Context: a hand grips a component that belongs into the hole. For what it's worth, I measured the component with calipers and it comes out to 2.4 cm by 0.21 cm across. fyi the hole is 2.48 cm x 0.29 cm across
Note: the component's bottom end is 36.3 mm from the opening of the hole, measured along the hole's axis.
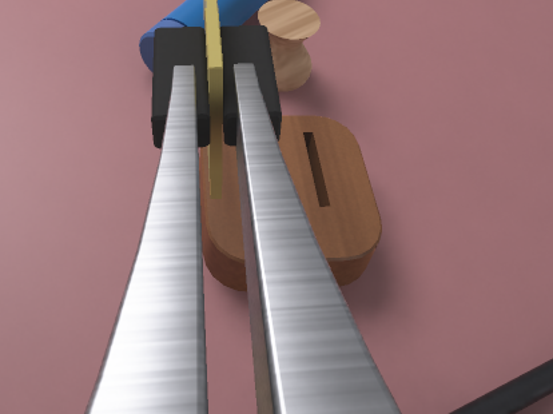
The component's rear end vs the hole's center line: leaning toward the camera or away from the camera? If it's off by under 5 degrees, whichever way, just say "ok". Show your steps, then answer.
Lower end at (213, 148)
30 mm back along its center line: (212, 27)
If it were straight, that would be at (226, 30)
The difference has a component of 1.2 px away from the camera
At about 4.11 px/mm, that's 1.2 / 4.11 = 0.3 mm
Its rear end leans asin(0.3 / 30) = 1° that way, so its lower end points toward the camera
Answer: ok
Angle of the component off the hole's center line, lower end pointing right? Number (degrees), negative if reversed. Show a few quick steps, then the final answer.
Lower end at (213, 148)
30 mm back along its center line: (212, 27)
If it were straight, that would be at (226, 30)
The difference has a component of 15.0 px left
At about 6.21 px/mm, that's 15.0 / 6.21 = 2.4 mm
Its rear end leans asin(2.4 / 30) = 5° that way, so its lower end points right
Answer: 5
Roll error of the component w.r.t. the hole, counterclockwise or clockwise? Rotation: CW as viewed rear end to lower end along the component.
clockwise
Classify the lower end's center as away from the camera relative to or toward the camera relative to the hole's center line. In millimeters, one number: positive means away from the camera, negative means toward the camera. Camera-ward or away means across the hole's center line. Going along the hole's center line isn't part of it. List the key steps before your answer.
Lower end at (213, 148), hole at (316, 167)
Gap along the axis ≈ 36.3 mm
Pushed straight in, it lands at (201, 246)
Its miss has a component of 102.5 px toward the camera
Scale that way ≈ 3.31 px/mm
Offset = 102.5 / 3.31 = 31.0 mm
Answer: -31.0
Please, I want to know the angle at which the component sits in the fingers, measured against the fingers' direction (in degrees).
90 degrees
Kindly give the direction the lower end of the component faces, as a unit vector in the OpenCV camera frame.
[-0.04, 0.71, 0.70]
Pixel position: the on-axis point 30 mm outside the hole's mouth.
(340, 89)
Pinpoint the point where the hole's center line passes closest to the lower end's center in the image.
(346, 69)
